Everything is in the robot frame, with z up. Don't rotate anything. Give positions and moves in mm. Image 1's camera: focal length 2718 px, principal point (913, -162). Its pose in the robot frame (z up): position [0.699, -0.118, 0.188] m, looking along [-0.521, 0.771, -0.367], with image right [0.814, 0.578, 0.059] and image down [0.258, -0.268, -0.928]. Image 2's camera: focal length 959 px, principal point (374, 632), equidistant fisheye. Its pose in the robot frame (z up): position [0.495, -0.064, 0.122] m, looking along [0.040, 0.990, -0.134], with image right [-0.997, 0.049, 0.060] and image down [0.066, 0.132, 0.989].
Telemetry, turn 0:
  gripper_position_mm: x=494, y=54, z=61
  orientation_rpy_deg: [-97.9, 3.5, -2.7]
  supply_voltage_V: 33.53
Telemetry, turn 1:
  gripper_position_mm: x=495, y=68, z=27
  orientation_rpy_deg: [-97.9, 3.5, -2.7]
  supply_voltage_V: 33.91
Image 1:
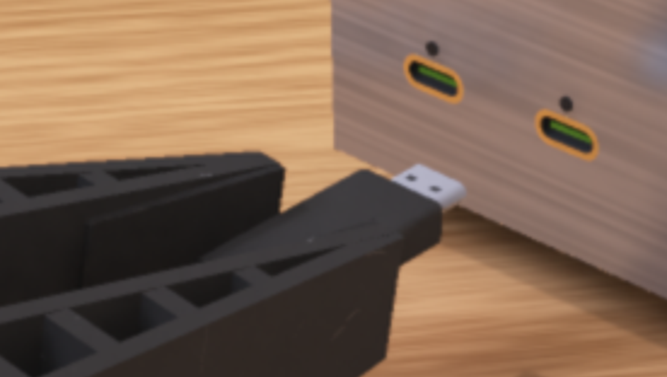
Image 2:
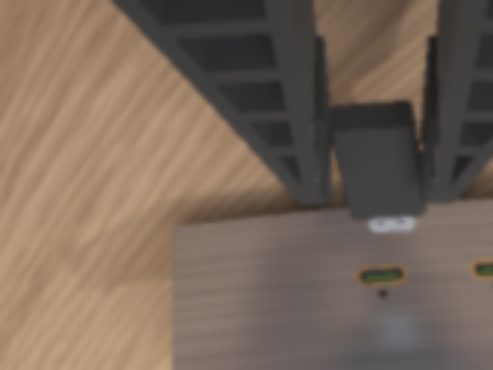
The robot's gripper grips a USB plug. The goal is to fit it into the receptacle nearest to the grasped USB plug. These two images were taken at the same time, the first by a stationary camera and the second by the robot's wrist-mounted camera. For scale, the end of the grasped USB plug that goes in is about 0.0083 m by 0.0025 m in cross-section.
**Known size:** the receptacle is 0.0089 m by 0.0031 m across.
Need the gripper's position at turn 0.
x=494, y=54, z=61
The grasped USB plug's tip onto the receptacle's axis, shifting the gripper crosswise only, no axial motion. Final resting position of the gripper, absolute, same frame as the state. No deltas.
x=498, y=68, z=27
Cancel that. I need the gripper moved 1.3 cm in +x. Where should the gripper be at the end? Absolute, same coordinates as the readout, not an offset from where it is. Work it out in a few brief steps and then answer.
Now at x=495, y=68, z=27
Move by x=13, y=0, z=0
x: 495 + 13 = 508
y: 68 + 0 = 68
z: 27 + 0 = 27
=> x=508, y=68, z=27
